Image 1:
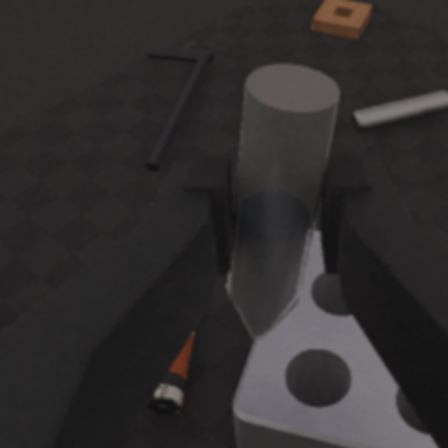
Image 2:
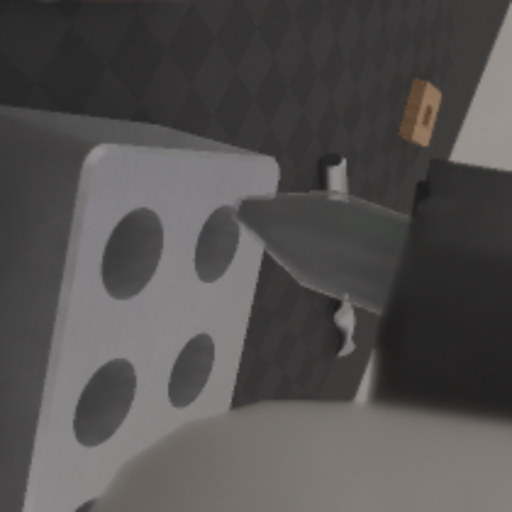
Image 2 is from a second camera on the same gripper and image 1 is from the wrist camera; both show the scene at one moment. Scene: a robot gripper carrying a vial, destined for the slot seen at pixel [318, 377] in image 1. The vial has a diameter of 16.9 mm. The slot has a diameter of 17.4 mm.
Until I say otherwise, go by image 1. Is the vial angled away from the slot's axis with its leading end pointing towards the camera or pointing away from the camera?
Towards
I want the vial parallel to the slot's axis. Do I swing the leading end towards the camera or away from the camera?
Away
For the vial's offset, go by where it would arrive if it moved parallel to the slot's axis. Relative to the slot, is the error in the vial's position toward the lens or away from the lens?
Toward the lens
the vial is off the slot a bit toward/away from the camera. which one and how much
toward, 1 mm
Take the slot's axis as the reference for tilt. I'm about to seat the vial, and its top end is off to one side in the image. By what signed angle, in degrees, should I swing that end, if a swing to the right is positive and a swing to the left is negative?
-6°
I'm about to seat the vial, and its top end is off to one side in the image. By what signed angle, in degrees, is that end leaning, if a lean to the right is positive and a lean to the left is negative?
6°
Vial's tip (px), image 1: (258, 332)
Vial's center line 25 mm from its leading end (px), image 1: (269, 256)
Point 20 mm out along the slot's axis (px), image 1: (321, 332)
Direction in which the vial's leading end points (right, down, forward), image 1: [-0.11, 0.77, 0.62]
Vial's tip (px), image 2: (237, 207)
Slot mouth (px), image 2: (133, 254)
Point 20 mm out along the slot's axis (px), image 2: (230, 285)
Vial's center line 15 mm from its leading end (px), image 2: (320, 238)
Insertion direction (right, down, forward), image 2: [-0.94, -0.28, 0.21]
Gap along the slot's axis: 0.021 m
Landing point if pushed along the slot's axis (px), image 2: (132, 176)
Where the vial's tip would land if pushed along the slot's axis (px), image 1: (260, 379)
